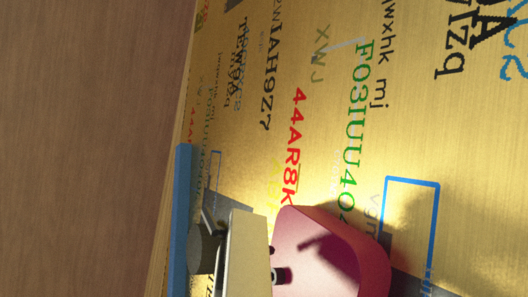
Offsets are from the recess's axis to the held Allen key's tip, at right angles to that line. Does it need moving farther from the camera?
Yes.
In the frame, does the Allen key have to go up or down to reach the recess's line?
It has to go down in the frame.
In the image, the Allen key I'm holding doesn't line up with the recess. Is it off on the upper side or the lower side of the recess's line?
upper
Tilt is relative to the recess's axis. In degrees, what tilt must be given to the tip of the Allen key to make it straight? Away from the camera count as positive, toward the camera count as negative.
-19°
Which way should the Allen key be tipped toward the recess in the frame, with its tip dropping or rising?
rising
